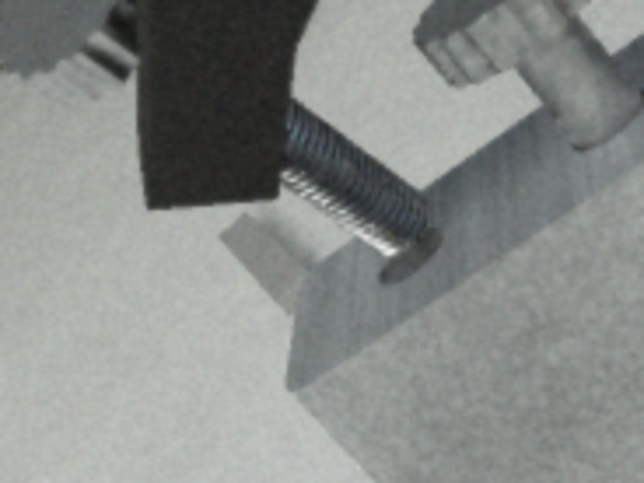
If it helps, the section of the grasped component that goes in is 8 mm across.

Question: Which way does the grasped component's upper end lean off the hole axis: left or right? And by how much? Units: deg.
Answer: Left, 9°

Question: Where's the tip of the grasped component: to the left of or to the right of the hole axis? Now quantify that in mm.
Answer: Right, 1.4 mm

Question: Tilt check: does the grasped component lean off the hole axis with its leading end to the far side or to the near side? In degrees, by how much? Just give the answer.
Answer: Far side, 24°

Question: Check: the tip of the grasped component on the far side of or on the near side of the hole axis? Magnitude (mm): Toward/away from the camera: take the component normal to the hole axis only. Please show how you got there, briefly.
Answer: Leading end at (402, 224), hole at (411, 256)
Gap along the axis ≈ 1.7 mm
Pushed straight in, it lands at (412, 235)
Its miss has a component of 15.1 px to the far side
Scale that way ≈ 3.31 px/mm
Offset = 15.1 / 3.31 = 4.6 mm
Final answer: Far side, 4.6 mm

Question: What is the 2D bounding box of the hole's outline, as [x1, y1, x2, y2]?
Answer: [379, 226, 444, 285]

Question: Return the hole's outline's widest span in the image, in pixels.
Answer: 83 px

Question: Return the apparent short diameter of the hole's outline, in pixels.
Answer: 29 px

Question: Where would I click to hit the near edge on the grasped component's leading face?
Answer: (420, 241)

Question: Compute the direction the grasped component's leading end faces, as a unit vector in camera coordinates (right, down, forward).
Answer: [0.69, 0.36, 0.62]

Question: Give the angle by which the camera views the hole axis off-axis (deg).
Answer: 69°

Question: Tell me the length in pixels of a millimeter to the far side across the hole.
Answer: 3.4

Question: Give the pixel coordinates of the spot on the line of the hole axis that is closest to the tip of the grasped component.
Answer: (401, 244)
